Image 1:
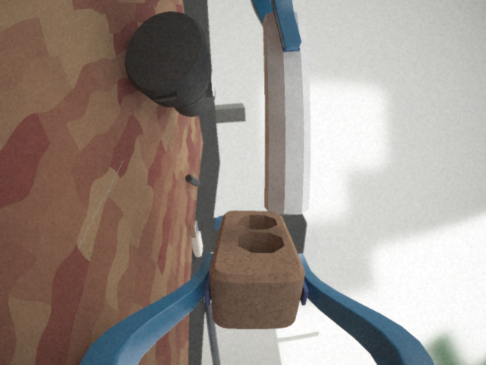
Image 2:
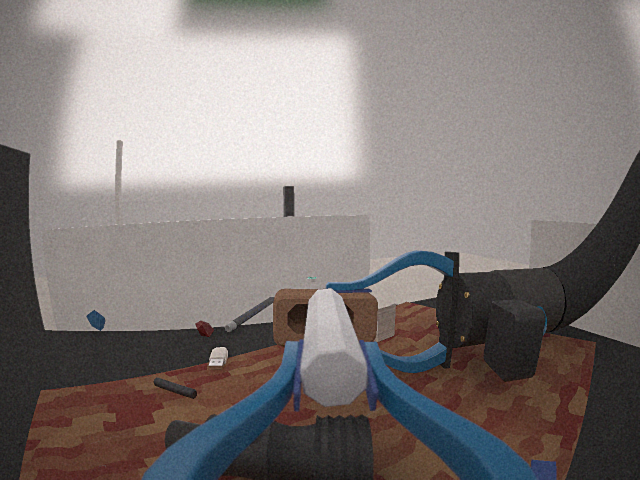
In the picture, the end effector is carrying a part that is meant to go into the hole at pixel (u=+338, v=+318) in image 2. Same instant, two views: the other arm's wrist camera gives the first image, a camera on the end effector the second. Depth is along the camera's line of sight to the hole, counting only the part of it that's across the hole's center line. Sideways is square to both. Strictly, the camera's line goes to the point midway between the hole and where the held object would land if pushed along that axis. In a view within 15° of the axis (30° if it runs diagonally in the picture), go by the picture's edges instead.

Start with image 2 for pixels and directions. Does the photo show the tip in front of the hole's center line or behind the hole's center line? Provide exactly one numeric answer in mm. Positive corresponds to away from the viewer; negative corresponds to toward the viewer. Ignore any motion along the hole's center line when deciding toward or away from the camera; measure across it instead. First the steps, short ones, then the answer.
Image 2: tip at [325, 304], hole at [338, 318]
Image 1: tip at [286, 209], hole at [260, 241]
Let g be the gap along the axis, d the offset away from image 2's camera, and s the offset to the right in image 2
s ≈ -2.6 mm
In image 2 it looks -11.8 mm out along the axis: 0.31 g + 0.95 d + 0.02 s = -11.8
In image 1 it looks 16.4 mm out along the axis: 0.89 g - 0.27 d - 0.37 s = 16.4
Solving: g = 12.4 mm, d = -16.4 mm
Answer: -16.4
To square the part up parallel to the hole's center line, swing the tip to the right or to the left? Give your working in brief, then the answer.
Tip at [325, 304]
50 mm back along its center line: [328, 330]
If it were straight, that would be at [338, 327]
The difference has a component of 9.6 px to the left
At about 2.11 px/mm, that's 9.6 / 2.11 = 4.5 mm
Its rear end leans asin(4.5 / 50) = 5° that way, so its tip points to the right
Answer: left
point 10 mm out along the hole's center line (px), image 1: [261, 221]
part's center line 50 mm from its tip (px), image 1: [287, 107]
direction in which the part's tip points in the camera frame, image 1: [0.00, 0.99, 0.13]
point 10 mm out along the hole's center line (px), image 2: [341, 322]
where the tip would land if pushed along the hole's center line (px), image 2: [323, 300]
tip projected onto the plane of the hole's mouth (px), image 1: [284, 232]
